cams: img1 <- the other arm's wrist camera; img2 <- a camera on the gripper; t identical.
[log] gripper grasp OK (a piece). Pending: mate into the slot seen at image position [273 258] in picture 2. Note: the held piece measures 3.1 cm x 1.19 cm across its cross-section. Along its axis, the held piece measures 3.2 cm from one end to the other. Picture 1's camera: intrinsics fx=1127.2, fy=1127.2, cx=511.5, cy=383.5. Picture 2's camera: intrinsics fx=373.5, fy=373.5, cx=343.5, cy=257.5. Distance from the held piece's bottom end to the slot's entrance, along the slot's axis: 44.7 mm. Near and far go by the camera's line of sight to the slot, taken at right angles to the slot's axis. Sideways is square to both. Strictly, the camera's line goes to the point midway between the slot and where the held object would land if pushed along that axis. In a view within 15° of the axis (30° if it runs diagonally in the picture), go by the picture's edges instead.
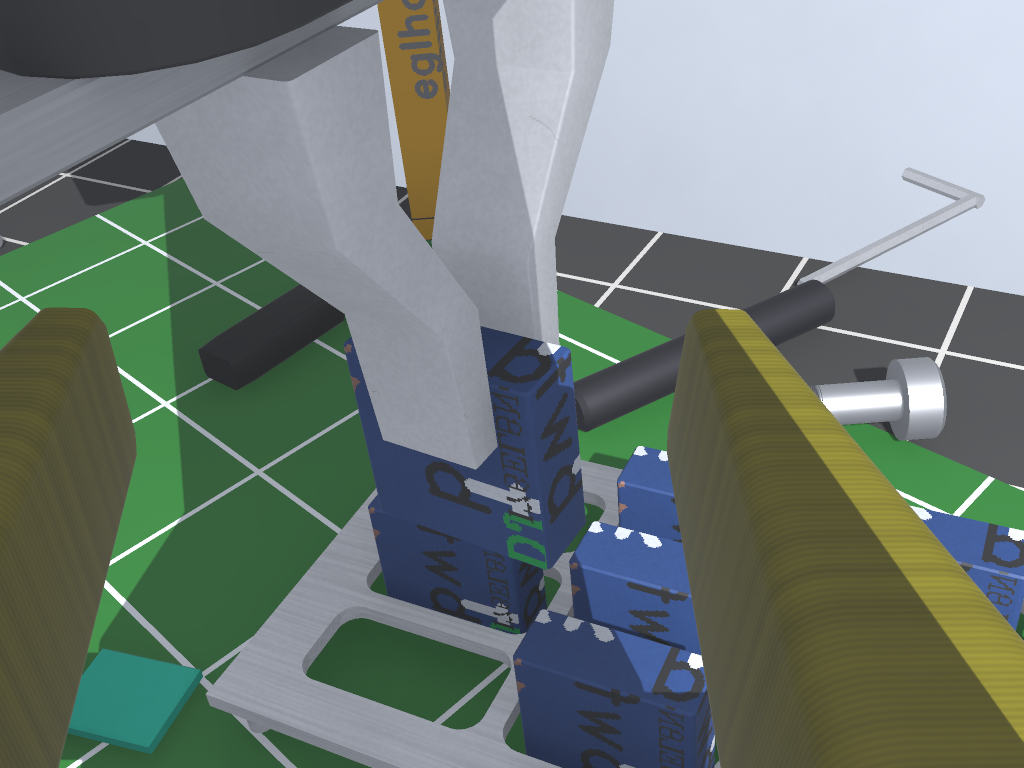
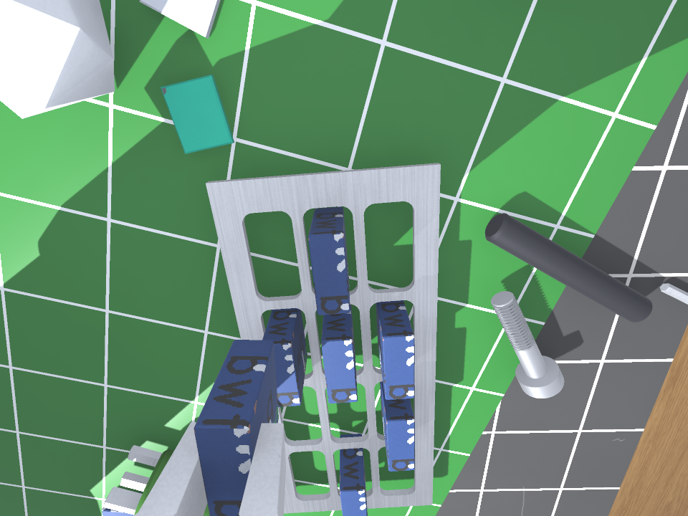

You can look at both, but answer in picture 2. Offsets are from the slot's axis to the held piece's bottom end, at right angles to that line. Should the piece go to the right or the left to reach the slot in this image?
The left

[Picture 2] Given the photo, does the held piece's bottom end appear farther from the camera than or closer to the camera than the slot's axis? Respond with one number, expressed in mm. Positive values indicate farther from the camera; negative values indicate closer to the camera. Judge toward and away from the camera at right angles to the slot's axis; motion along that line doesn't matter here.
20

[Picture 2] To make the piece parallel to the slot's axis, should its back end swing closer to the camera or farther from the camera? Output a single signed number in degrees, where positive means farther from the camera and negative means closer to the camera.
1

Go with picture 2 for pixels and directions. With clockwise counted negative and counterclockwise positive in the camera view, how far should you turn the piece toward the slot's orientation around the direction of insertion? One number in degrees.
+6°
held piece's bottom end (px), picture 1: (481, 516)
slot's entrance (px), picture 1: (405, 664)
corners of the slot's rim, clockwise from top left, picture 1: (347, 601), (519, 655), (472, 736), (292, 672)
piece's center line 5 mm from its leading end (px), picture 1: (477, 492)
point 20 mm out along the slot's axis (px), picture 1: (388, 588)
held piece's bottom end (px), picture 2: (257, 381)
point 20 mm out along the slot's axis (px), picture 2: (263, 281)
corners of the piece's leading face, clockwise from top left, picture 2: (232, 338), (273, 339), (279, 419), (242, 419)
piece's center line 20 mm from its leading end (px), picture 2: (241, 434)
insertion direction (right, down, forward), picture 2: [-0.01, -0.40, 0.92]
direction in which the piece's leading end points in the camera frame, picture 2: [0.00, -0.39, 0.92]
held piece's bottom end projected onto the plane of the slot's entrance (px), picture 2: (279, 306)
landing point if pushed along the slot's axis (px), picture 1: (508, 702)
